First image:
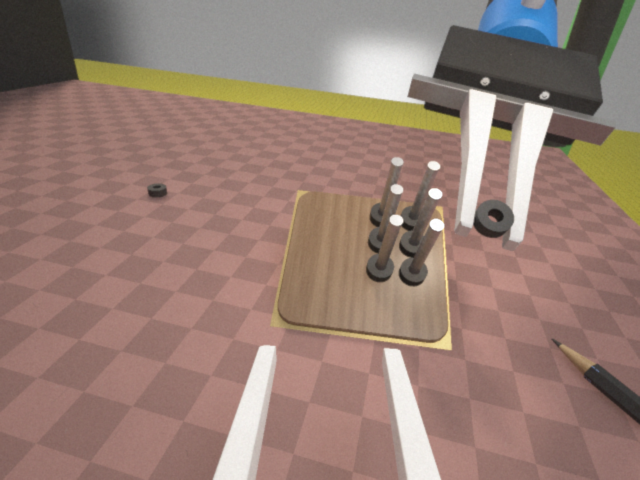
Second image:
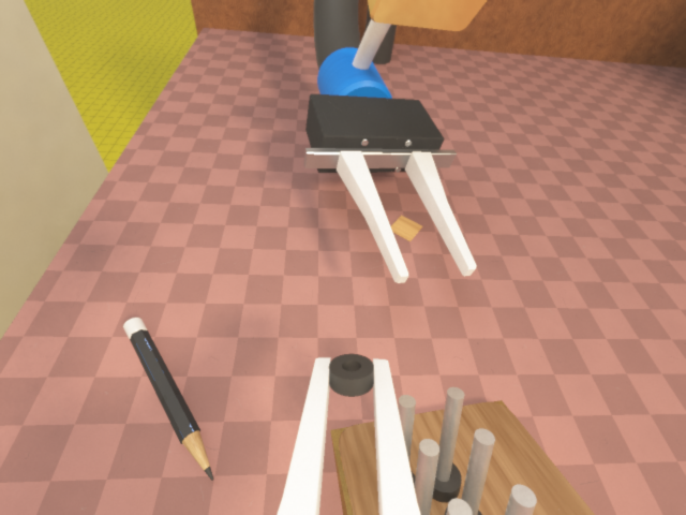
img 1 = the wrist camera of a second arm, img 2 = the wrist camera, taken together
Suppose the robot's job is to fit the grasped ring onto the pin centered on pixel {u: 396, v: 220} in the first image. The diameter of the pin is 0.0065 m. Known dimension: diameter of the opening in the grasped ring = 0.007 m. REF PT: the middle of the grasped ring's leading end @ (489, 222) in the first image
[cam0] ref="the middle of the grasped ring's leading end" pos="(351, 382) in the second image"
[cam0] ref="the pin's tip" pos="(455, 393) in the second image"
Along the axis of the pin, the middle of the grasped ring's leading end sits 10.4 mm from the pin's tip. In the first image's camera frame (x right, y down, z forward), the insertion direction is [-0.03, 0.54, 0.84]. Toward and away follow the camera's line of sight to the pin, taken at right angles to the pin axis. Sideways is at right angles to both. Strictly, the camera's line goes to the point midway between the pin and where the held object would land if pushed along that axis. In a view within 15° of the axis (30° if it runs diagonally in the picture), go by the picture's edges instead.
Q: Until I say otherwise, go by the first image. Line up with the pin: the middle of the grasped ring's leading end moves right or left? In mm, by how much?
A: left, 38.9 mm

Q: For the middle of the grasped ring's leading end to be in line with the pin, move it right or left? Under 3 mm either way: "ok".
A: left

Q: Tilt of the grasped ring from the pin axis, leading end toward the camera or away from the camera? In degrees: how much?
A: away, 7 degrees

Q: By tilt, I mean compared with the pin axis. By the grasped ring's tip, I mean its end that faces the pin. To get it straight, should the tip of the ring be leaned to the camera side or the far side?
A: Lean it 7° to the camera side.
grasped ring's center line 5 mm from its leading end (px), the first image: (494, 217)
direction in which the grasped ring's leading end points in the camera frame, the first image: [0.01, 0.43, 0.90]
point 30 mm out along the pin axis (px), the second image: (466, 328)
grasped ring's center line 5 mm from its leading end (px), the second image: (351, 370)
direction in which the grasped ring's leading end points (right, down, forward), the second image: [0.01, 0.96, 0.27]
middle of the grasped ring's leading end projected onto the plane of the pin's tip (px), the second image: (351, 404)
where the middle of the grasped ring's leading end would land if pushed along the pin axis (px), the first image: (480, 234)

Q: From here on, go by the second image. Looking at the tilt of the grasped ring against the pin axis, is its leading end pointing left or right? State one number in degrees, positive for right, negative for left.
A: 2
